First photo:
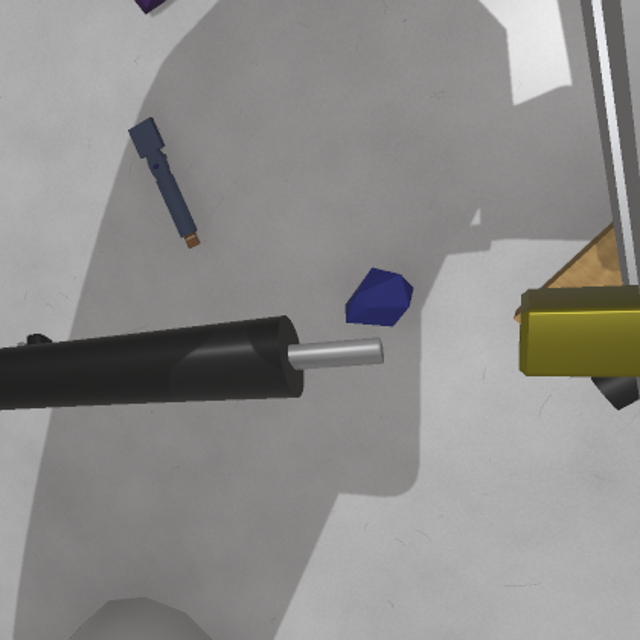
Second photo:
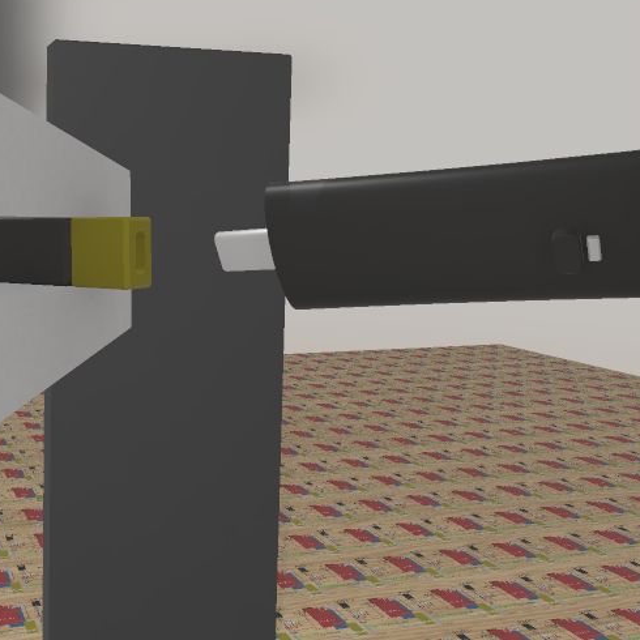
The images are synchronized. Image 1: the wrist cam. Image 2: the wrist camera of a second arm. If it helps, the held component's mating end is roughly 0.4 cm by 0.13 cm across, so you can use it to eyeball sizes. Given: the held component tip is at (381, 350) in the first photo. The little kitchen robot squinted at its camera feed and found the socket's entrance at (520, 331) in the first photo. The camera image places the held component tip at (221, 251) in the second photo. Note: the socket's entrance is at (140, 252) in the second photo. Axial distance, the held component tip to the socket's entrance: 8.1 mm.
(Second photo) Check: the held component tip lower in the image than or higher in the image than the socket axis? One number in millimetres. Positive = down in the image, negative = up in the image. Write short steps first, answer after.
Tip at (221, 251), socket at (140, 252)
Gap along the axis ≈ 8.1 mm
Pushed straight in, it lands at (148, 250)
Its miss has a component of 2.1 px up in the image
Scale that way ≈ 10.19 px/mm
Offset = 2.1 / 10.19 = 0.2 mm
=> -0.2

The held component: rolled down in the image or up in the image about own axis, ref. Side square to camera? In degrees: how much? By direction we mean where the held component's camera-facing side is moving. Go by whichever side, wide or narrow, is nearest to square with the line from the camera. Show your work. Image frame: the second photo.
Across its tip, its midline runs from (215, 233) to (226, 270)
Square to the camera, that would run from (219, 230) to (222, 273)
So it's rolled about 28° down in the image
=> 28 degrees down

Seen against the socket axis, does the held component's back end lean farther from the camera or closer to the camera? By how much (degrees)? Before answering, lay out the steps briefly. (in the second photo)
If it were straight, the held component would be seen about 60° from end-on
It's seen about 64° from end-on
Its back end leans 64 - 60 = 4° farther from the camera, so its tip points closer to the camera
=> 4 degrees farther

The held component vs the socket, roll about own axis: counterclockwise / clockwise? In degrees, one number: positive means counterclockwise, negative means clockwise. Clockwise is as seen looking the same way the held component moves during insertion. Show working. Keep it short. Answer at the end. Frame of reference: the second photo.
Across its tip, its midline runs from (215, 233) to (226, 270)
Matched to the socket, that would run from (219, 230) to (222, 273)
So it's rolled about 27° counterclockwise
=> 27

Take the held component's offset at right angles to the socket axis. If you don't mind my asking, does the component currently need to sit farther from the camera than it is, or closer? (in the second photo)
closer

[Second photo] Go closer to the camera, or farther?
Closer.

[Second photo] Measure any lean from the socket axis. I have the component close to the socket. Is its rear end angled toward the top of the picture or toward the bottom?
Top

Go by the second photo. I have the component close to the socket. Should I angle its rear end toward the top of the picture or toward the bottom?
Bottom
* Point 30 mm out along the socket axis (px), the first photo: (94, 336)
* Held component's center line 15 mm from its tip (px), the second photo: (394, 241)
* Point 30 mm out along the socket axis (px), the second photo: (484, 258)
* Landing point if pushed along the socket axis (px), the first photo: (519, 350)

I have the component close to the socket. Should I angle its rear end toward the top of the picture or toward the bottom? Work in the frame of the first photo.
Top
